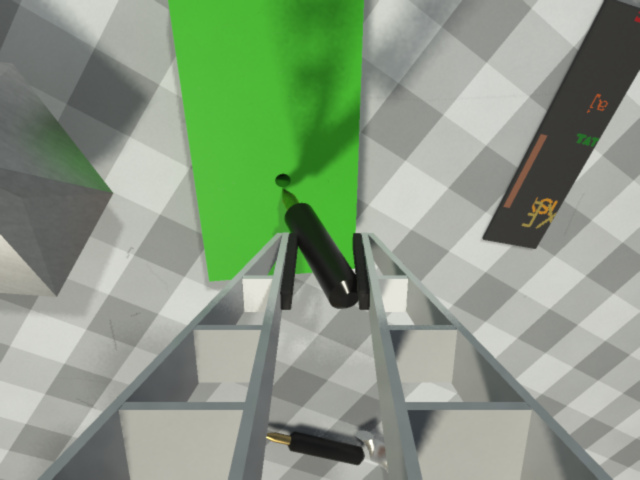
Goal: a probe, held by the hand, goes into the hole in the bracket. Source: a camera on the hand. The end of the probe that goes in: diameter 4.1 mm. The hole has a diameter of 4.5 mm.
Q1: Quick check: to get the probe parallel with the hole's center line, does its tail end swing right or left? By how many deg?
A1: left, 12 deg
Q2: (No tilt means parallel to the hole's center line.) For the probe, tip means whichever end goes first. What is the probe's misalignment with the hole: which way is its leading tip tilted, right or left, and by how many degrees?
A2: Left, 12 degrees
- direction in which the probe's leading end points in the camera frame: [-0.34, -0.54, 0.77]
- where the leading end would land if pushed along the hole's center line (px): [282, 188]
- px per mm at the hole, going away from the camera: 3.1
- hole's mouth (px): [282, 180]
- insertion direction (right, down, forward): [-0.14, -0.56, 0.82]
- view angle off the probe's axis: 34 deg
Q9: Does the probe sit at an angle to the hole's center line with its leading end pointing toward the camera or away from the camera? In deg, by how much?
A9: toward, 2 deg
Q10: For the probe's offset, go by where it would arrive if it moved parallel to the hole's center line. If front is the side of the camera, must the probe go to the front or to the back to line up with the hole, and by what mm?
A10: To the front, 3 mm.
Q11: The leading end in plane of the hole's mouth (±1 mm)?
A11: yes
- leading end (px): [283, 189]
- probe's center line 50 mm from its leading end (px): [347, 296]
